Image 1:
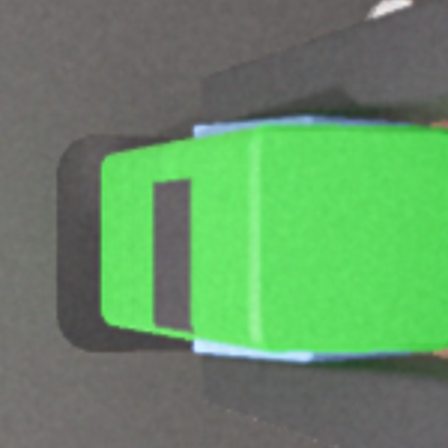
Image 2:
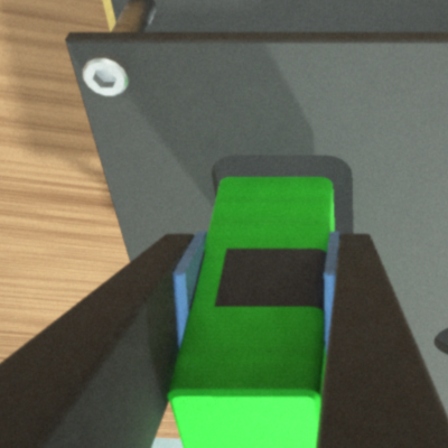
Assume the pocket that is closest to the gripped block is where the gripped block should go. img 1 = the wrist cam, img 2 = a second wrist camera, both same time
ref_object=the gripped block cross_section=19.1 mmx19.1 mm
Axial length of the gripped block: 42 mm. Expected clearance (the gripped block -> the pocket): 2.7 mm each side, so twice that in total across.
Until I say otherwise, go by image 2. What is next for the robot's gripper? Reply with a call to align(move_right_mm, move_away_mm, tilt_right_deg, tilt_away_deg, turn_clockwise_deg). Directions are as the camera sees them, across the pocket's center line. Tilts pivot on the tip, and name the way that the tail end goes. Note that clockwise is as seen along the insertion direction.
align(0.7, 1.2, 0, 0, 0)
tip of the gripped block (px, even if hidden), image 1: [181, 239]
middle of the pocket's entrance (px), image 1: [160, 243]
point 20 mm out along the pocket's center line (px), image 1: [228, 244]
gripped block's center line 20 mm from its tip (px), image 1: [254, 238]
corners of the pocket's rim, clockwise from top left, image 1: [56, 134], [260, 138], [260, 349], [56, 353]
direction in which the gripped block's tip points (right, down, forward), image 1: [-0.21, 0.00, 0.98]
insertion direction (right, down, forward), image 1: [-0.21, 0.00, 0.98]
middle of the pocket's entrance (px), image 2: [285, 208]
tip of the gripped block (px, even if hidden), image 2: [280, 215]
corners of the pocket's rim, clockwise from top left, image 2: [208, 155], [352, 155], [353, 255], [225, 255]
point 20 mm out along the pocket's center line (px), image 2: [274, 293]
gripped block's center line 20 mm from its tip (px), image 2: [267, 305]
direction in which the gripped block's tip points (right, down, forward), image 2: [0.00, -0.62, 0.78]
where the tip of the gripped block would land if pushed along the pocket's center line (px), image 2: [281, 202]
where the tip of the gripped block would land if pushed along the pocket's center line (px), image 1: [170, 239]

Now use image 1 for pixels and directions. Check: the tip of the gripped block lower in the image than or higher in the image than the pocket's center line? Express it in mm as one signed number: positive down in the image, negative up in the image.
-0.5

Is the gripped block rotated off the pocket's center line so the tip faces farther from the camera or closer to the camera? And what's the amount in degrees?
0°
